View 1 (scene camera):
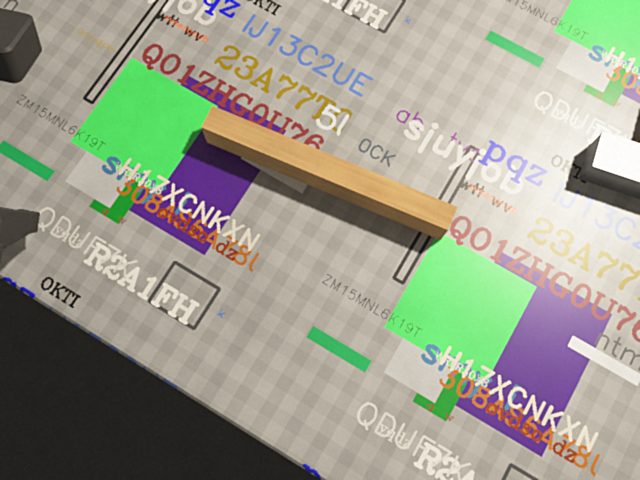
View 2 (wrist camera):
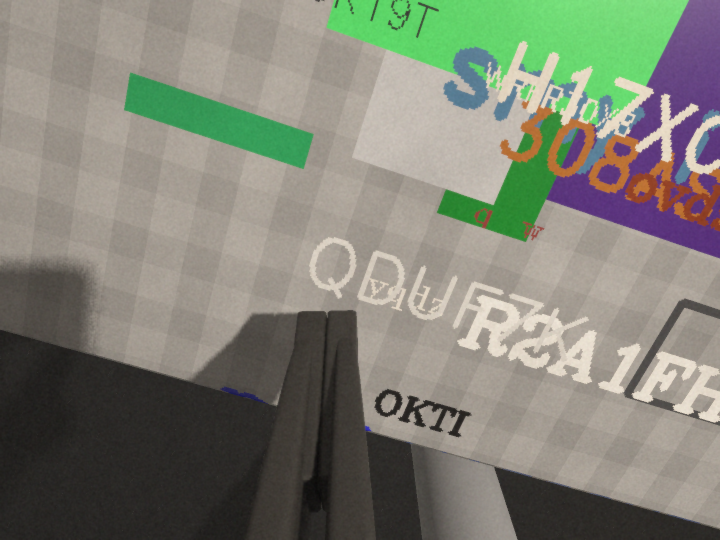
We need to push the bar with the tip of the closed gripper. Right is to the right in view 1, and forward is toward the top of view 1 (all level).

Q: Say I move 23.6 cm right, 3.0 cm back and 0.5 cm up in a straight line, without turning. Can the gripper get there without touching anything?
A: Yes.
